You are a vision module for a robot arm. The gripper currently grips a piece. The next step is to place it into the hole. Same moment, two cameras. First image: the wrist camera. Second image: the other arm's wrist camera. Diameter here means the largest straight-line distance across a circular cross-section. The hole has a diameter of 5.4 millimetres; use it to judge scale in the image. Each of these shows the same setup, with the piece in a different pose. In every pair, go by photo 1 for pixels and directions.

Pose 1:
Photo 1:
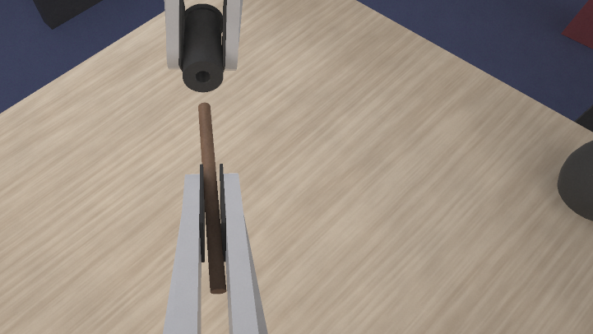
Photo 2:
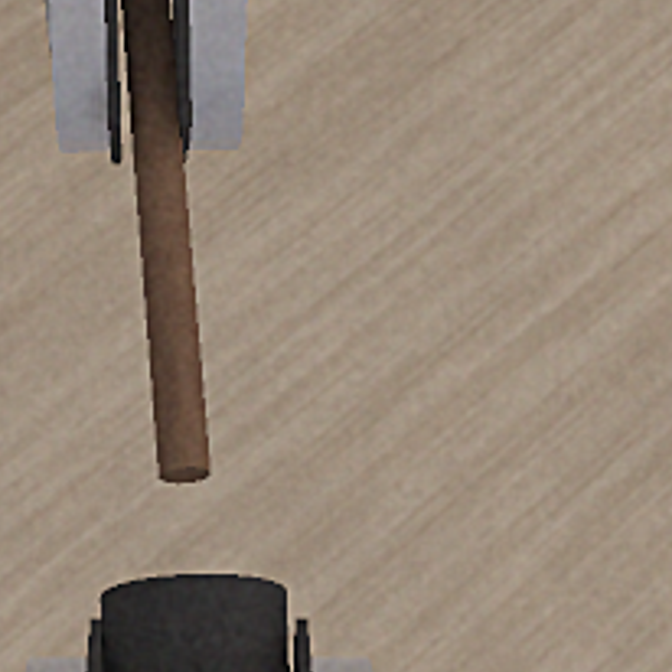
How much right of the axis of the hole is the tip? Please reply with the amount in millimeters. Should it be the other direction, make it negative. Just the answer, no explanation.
0
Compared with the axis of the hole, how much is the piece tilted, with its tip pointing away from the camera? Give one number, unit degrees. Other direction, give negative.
-1
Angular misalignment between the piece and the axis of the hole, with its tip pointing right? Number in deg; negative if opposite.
-3
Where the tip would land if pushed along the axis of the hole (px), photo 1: (204, 85)

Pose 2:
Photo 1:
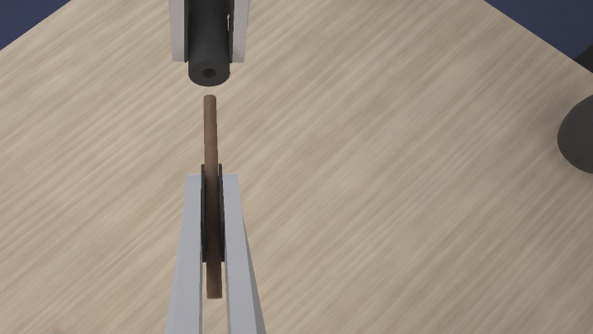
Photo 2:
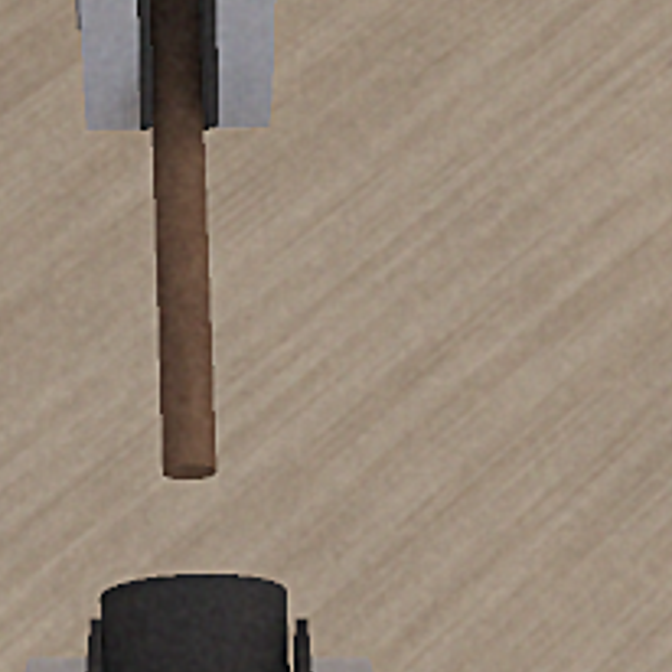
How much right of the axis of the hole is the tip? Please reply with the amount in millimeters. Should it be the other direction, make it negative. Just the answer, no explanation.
0
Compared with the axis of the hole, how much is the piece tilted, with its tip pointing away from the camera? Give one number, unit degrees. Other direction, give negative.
0
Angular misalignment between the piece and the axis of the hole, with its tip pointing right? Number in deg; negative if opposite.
0
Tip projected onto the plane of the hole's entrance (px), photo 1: (209, 74)

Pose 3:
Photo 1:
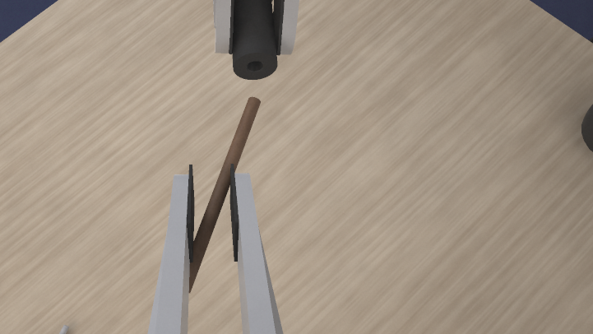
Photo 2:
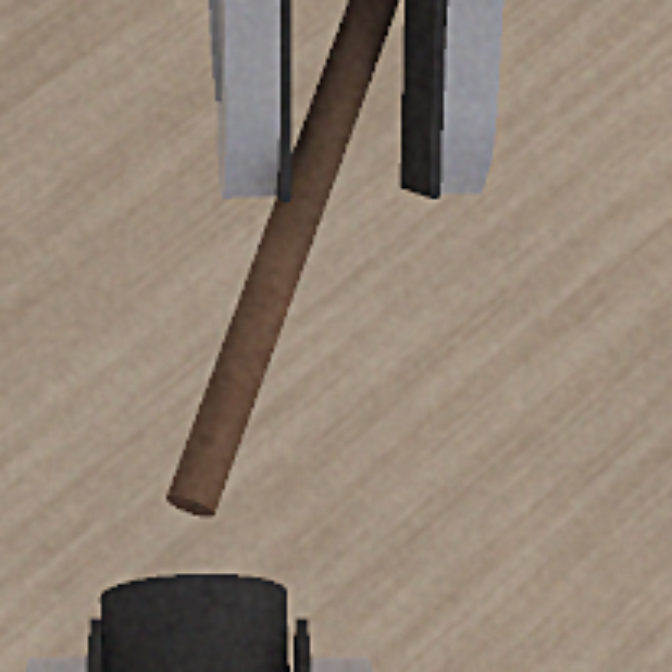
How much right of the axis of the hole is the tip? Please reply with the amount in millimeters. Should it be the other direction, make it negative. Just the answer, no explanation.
-1
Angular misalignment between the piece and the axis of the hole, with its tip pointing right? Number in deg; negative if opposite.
21
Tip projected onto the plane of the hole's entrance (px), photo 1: (253, 78)

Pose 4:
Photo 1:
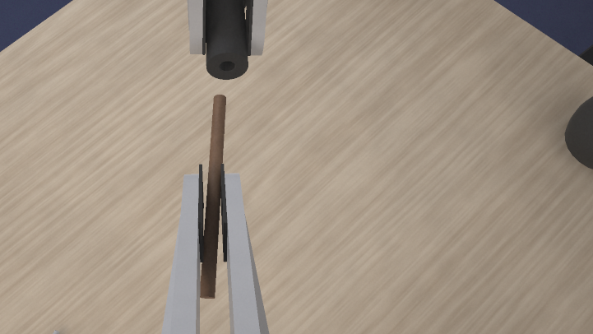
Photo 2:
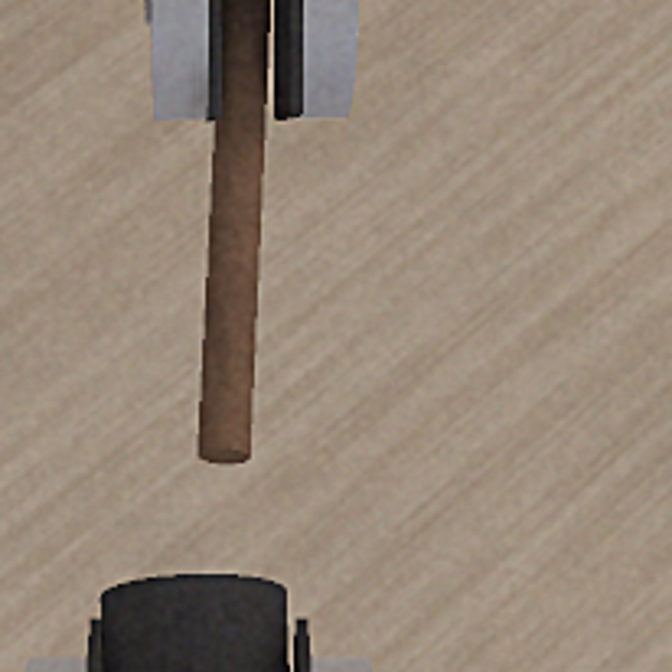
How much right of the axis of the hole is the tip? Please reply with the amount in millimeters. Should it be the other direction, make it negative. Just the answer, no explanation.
-3
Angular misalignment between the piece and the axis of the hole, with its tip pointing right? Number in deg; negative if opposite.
5
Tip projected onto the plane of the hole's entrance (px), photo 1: (219, 70)

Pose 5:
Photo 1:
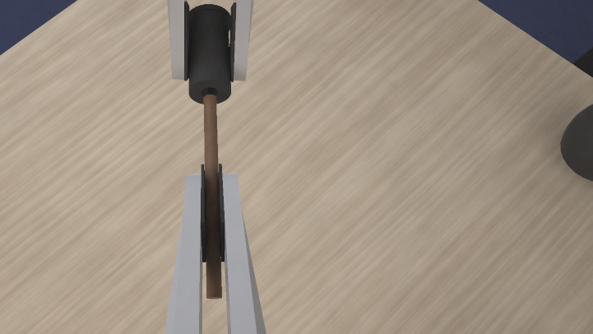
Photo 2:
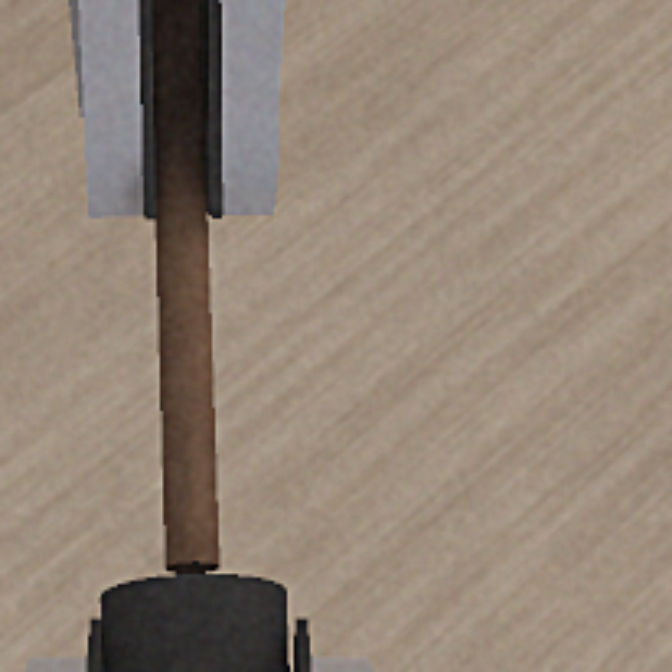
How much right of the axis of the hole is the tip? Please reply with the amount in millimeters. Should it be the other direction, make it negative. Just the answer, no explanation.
0
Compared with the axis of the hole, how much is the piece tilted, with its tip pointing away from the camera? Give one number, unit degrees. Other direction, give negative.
0
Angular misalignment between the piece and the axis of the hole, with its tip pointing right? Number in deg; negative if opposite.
0
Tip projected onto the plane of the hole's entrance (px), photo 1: (209, 92)
